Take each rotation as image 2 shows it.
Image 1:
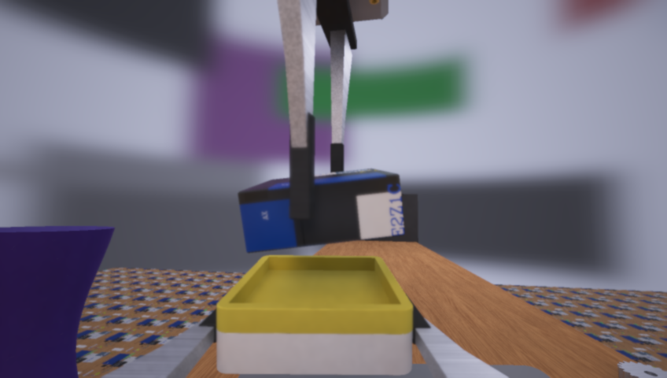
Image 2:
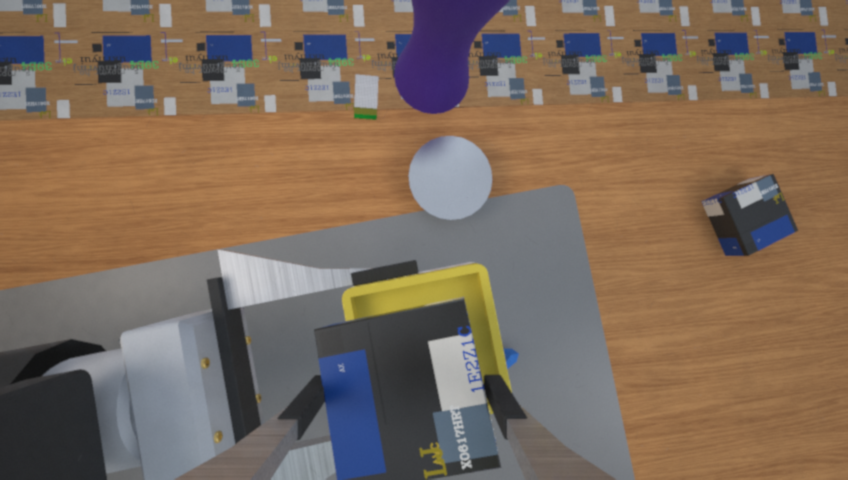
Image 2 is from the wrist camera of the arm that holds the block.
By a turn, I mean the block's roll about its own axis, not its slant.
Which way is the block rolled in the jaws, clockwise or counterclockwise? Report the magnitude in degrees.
11.6° counterclockwise
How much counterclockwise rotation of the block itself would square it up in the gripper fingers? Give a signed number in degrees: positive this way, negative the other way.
-11.6
